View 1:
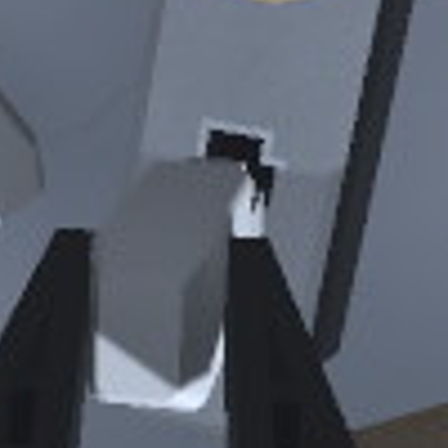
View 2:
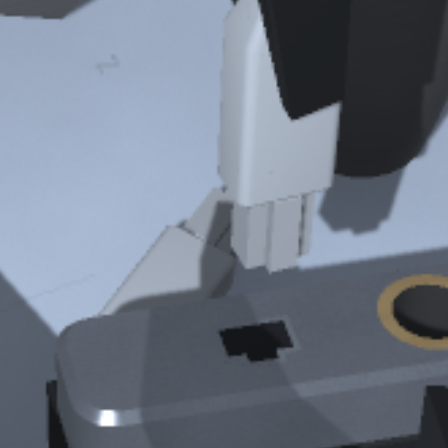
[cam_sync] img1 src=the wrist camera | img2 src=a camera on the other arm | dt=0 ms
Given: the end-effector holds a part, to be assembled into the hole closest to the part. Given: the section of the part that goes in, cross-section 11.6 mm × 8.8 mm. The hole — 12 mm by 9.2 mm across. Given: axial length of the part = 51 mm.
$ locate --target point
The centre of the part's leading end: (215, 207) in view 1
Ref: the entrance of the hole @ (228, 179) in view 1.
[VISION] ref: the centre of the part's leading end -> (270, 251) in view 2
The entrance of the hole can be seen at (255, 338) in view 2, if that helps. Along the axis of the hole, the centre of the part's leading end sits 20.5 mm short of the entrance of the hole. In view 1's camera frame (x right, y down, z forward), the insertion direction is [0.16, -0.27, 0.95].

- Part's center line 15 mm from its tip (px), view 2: (275, 180)
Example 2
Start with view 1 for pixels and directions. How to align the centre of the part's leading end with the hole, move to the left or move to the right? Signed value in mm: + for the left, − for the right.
0
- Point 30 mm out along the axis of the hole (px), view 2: (266, 208)
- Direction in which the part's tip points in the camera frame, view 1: [0.20, -0.27, 0.94]
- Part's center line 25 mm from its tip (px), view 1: (182, 263)
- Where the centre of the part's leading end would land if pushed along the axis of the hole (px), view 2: (262, 337)
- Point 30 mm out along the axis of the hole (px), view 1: (204, 238)
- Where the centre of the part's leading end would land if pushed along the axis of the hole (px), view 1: (230, 169)
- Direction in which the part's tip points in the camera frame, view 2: [0.04, 0.72, 0.70]
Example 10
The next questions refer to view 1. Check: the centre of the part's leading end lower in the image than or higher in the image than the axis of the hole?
Higher
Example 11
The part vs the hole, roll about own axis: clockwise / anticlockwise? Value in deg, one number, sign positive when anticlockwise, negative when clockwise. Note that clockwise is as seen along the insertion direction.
7
